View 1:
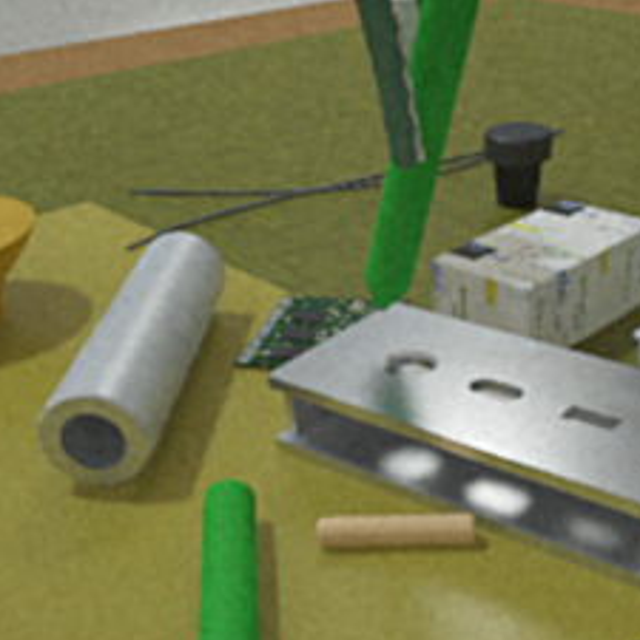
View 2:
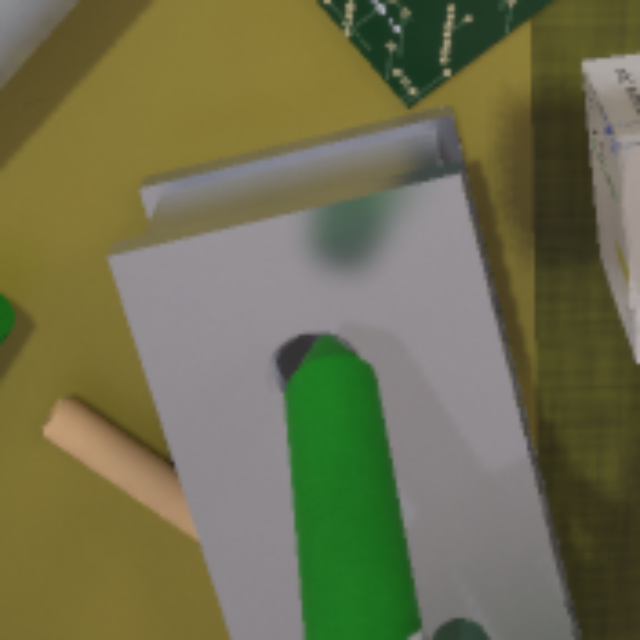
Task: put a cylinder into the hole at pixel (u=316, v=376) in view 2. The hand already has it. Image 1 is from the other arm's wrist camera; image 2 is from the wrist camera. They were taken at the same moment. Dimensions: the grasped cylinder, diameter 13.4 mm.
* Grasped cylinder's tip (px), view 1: x=381, y=308
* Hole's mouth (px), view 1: x=409, y=363
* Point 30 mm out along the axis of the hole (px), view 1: x=405, y=261
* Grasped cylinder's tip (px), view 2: x=325, y=342
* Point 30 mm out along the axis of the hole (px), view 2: x=299, y=537
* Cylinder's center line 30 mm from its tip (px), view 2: x=352, y=546
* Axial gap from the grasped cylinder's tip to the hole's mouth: 11 mm
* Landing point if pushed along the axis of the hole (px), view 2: x=329, y=295
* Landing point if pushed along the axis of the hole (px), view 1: x=383, y=344
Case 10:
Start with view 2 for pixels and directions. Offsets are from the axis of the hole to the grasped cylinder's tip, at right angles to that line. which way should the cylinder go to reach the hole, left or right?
left
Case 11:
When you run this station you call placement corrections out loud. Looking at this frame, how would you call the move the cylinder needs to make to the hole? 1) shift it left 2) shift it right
1
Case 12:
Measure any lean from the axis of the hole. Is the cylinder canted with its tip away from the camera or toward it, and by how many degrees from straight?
Tip toward the camera, 10°
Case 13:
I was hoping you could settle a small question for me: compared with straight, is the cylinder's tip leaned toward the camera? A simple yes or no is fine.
Yes
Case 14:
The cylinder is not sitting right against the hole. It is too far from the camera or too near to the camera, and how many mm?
Too near to the camera, by 15 mm.
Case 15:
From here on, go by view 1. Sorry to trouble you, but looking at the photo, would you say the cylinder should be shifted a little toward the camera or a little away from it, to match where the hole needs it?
toward
